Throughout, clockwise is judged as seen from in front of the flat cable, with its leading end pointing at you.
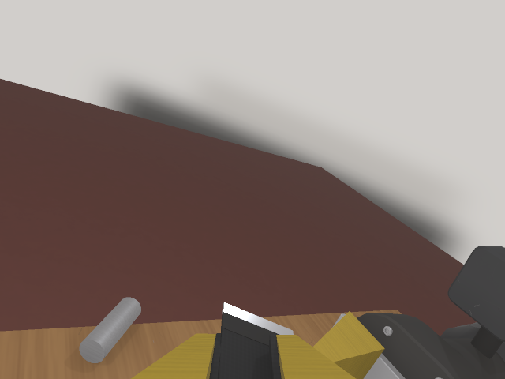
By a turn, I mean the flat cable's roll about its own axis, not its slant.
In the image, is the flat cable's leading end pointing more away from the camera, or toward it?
Away
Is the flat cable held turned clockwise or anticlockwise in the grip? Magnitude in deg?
29° anticlockwise
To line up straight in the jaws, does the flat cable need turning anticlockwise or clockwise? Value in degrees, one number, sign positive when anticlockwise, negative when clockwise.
-29
